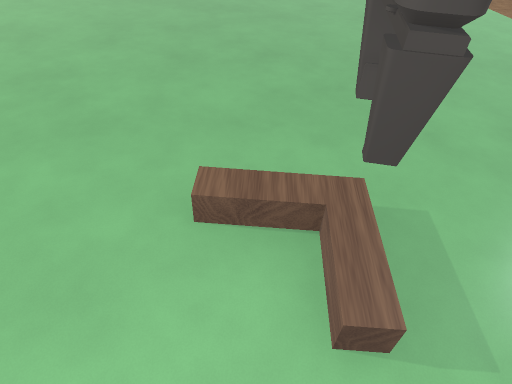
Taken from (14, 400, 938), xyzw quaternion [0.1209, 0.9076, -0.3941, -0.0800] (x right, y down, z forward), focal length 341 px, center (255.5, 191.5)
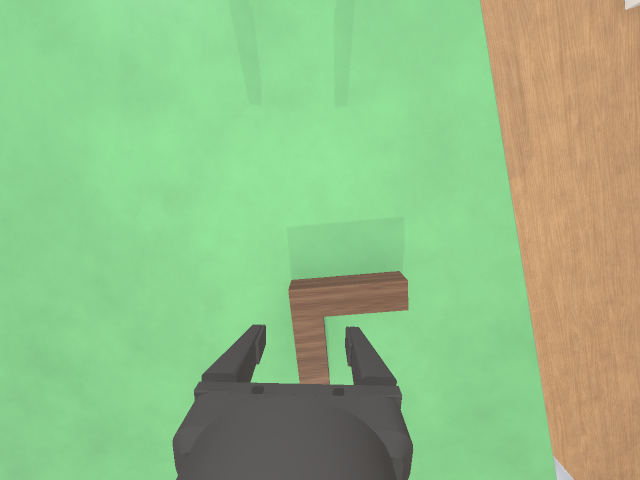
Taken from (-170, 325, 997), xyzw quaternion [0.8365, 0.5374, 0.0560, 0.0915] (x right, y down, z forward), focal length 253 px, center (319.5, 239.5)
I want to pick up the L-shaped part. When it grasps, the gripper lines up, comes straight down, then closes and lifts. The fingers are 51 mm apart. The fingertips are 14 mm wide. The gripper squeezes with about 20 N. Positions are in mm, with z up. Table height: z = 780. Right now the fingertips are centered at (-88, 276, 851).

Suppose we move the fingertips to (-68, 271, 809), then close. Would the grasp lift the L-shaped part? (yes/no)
no

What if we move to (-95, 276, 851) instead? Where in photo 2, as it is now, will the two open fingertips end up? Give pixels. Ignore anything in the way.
(260, 324) and (340, 326)

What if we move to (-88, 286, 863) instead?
(276, 340) and (362, 342)

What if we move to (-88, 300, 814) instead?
(303, 295) and (368, 296)
